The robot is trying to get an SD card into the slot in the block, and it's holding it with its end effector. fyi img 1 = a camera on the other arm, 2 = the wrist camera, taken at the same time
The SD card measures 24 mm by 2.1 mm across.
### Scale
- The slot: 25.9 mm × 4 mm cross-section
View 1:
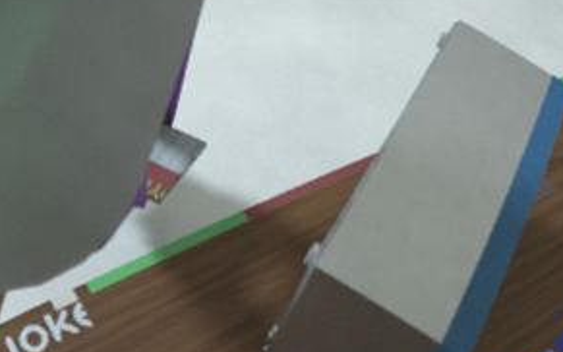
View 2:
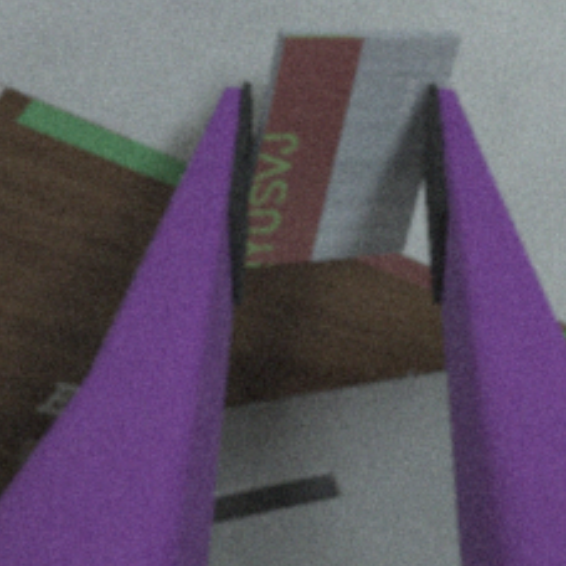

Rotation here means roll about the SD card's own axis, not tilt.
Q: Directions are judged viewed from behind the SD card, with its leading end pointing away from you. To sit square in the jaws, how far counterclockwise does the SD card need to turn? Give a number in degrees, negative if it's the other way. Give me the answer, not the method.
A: -24
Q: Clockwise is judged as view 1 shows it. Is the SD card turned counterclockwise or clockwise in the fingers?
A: Clockwise
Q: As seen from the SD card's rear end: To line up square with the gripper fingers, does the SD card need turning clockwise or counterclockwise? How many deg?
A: 24 degrees clockwise
